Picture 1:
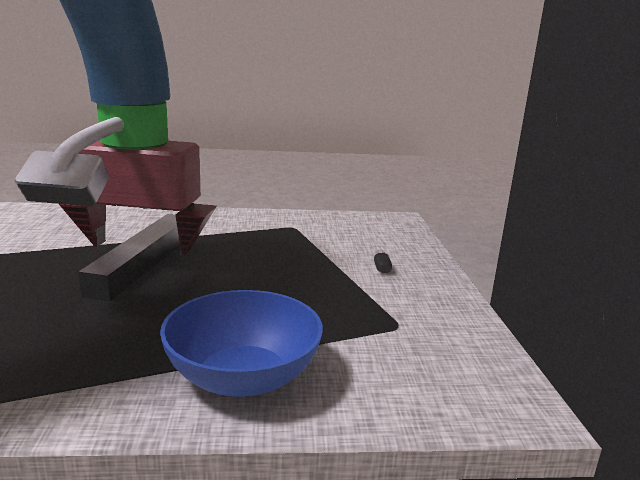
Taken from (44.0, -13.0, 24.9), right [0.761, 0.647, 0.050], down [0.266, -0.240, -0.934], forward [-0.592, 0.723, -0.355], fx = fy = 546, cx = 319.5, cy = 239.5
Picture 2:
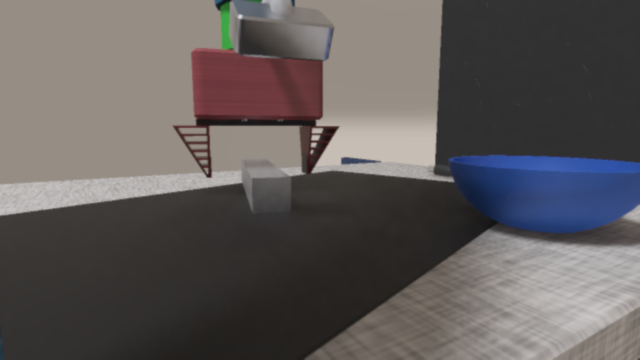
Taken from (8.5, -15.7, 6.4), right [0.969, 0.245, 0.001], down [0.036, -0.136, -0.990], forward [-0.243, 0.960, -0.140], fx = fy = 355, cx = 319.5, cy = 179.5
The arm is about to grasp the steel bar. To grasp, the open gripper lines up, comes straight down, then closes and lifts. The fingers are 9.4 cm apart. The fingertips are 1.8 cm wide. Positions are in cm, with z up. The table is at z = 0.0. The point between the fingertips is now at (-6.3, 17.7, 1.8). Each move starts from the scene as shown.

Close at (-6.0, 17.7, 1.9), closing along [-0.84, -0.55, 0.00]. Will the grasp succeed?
Yes.

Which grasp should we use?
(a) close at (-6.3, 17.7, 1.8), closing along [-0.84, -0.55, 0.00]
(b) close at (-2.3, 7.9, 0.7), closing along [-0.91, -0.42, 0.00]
(a)

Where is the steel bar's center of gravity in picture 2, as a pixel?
(260, 179)

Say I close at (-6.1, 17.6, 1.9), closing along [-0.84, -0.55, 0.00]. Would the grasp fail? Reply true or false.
false

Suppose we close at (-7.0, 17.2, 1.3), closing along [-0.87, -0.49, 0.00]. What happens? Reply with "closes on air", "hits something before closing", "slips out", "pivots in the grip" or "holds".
holds

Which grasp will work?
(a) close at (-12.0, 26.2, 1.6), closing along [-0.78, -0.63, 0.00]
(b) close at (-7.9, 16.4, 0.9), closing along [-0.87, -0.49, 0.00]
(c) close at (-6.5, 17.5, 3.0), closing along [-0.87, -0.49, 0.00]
(b)

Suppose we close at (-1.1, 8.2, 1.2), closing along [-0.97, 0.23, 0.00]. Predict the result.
A finger catches its edge, and pushes it aside.

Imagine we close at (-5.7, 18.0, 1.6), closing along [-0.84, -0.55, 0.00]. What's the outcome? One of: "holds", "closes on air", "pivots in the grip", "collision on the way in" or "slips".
holds
